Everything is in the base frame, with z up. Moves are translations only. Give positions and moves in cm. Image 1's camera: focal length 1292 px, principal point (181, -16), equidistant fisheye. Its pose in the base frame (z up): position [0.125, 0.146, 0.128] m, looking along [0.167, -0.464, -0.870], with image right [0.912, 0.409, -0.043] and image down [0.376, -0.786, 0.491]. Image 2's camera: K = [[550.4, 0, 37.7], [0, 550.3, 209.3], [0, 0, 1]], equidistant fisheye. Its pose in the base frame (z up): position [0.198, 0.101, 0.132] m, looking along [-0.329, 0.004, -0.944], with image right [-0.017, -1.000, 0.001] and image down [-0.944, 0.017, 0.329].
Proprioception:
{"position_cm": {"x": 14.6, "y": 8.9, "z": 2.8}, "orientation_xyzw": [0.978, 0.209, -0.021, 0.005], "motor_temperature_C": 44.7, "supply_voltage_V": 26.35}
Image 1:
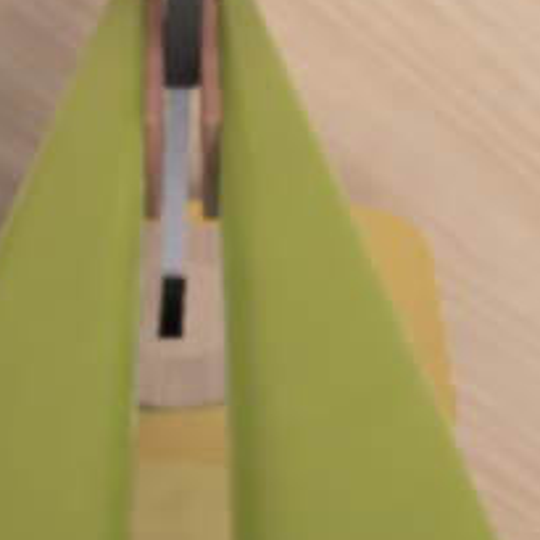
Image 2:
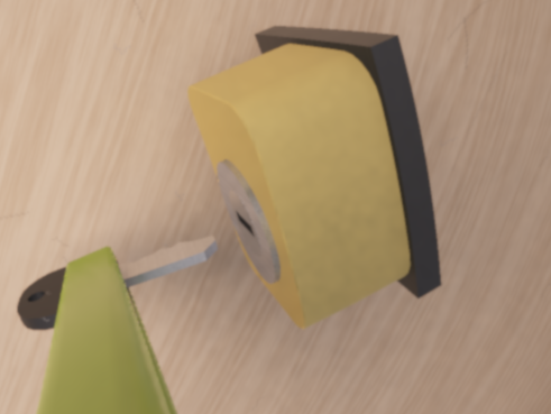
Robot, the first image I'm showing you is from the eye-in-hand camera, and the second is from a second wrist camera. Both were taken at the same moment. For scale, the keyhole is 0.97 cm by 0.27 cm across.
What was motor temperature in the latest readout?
44.7 C

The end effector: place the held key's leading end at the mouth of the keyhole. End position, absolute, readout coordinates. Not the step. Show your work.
Now at {"x": 14.6, "y": 8.9, "z": 2.8}
Move by {"x": 0.3, "y": -0.7, "z": -0.2}
x: 14.6 + 0.3 = 14.9
y: 8.9 - 0.7 = 8.2
z: 2.8 - 0.2 = 2.6
So: {"x": 14.9, "y": 8.2, "z": 2.6}

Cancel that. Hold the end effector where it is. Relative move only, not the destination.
{"x": 0.0, "y": 0.0, "z": 0.0}
